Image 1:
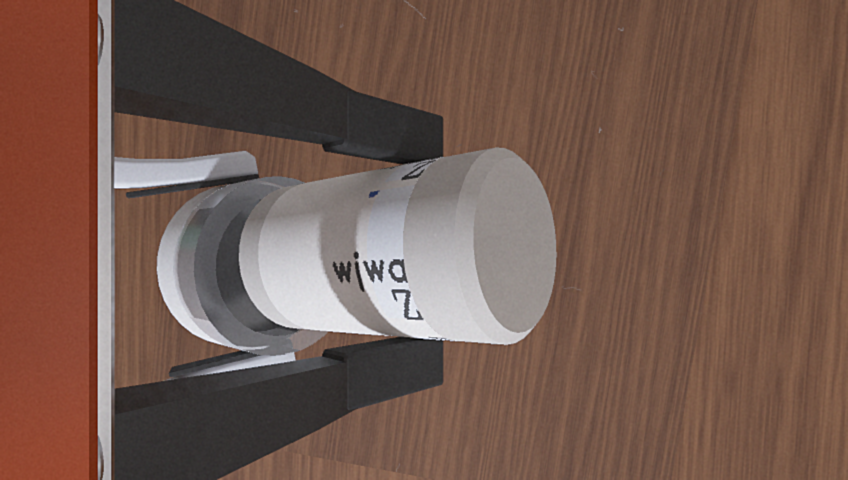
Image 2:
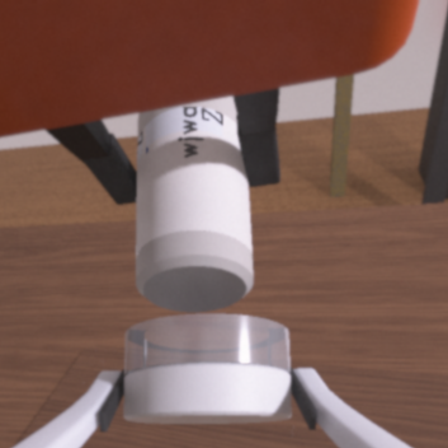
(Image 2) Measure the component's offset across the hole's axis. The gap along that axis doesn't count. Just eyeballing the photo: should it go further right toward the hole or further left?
It should go further right.

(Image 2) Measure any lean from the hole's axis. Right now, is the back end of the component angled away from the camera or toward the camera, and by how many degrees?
Away from the camera, 7 degrees

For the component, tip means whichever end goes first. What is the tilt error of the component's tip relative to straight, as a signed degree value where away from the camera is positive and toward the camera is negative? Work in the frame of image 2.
-7°

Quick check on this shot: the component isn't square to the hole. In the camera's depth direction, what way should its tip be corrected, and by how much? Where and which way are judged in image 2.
Away from the camera, 7°

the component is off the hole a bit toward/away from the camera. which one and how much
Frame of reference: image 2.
toward, 3.3 mm

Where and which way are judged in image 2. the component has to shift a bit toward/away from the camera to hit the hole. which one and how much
away, 3.3 mm
